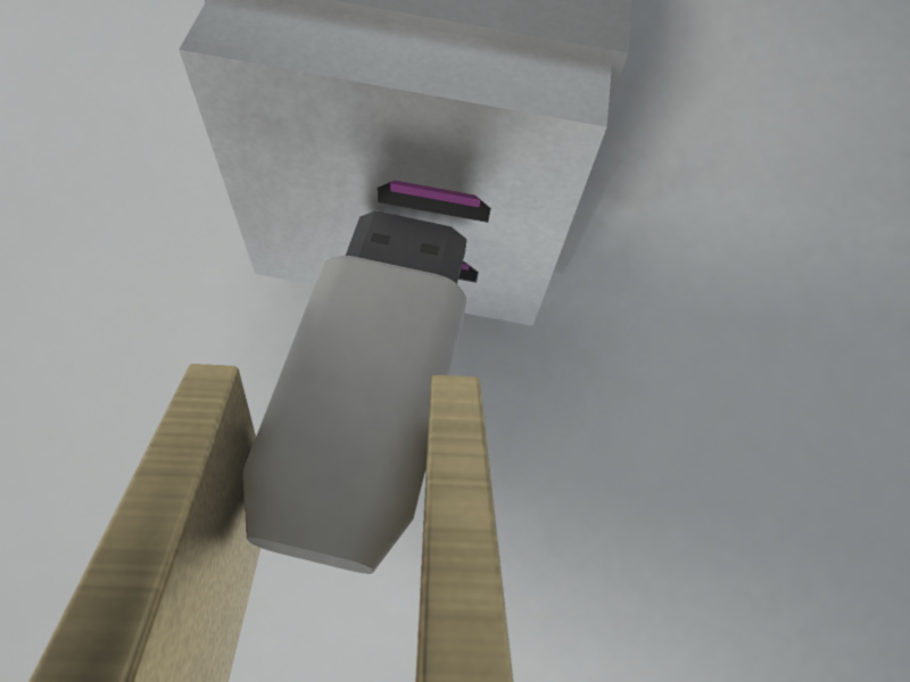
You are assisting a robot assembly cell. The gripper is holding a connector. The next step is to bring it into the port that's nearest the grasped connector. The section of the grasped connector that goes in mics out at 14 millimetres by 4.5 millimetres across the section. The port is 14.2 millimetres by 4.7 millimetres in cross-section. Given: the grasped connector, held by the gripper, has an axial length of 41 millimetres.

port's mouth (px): (433, 200)
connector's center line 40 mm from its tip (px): (314, 542)
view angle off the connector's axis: 53 degrees
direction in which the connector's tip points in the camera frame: [0.22, -0.85, 0.47]
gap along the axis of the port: 2 mm
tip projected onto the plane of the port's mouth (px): (416, 217)
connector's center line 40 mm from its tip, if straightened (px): (332, 546)
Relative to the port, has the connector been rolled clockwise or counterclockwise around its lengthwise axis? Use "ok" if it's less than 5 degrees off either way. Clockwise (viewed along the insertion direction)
ok
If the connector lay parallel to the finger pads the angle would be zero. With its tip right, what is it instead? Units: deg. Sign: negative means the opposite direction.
11
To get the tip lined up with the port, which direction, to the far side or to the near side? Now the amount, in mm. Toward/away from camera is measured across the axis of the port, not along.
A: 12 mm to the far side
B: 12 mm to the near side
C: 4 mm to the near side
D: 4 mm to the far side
C
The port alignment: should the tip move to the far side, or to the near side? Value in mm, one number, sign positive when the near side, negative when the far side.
4
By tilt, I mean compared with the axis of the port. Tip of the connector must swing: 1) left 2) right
1
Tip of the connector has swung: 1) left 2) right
2
